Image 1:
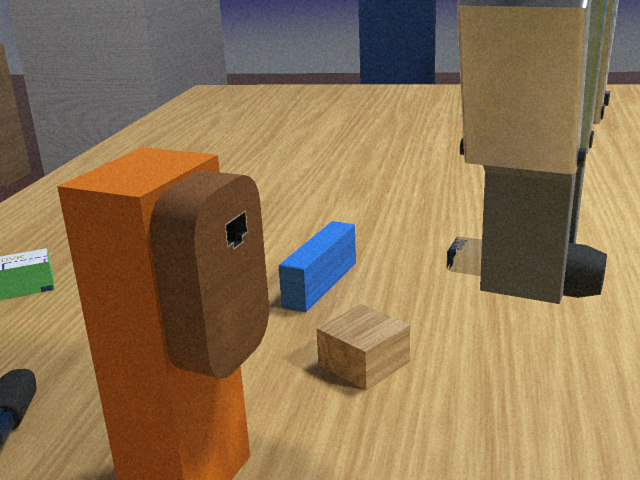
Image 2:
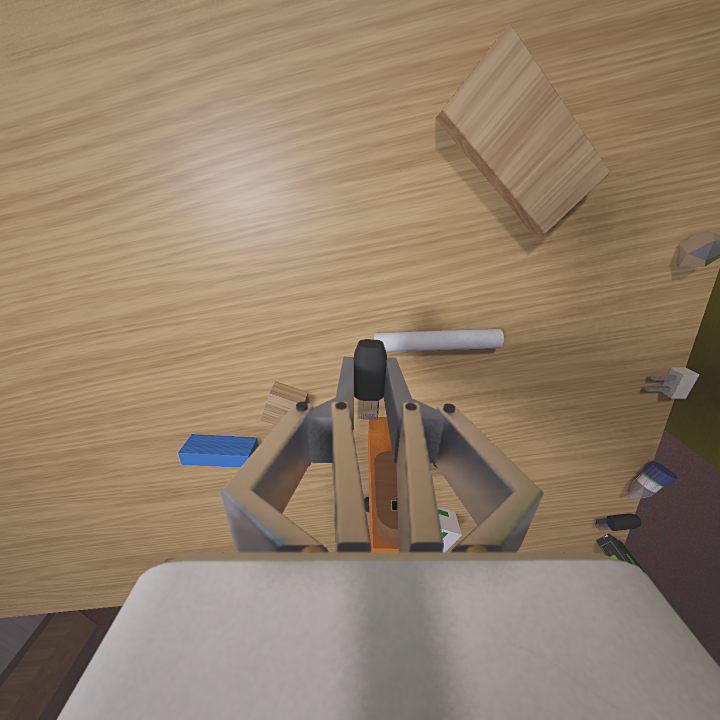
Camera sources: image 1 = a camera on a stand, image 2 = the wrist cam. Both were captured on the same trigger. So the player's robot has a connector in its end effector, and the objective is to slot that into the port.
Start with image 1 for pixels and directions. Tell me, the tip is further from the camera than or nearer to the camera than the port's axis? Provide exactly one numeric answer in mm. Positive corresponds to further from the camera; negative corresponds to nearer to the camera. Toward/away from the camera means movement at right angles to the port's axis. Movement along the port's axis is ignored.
+26.0

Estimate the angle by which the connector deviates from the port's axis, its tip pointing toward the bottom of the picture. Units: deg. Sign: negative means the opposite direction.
0

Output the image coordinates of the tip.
(451, 252)

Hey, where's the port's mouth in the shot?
(236, 228)

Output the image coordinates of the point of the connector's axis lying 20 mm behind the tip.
(514, 261)

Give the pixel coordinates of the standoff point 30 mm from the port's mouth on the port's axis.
(320, 240)

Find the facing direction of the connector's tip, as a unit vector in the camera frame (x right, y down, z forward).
[-0.91, -0.13, 0.40]

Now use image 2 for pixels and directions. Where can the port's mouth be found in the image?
(401, 505)

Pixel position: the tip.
(367, 415)

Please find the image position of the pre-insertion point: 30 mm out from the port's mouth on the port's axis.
(405, 472)

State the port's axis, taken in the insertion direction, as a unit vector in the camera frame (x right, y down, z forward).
[-0.03, 0.89, 0.46]

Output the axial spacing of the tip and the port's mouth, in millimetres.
64.5

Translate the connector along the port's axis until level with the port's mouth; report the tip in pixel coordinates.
(363, 492)

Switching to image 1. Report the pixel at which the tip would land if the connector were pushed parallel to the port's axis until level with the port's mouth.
(274, 227)
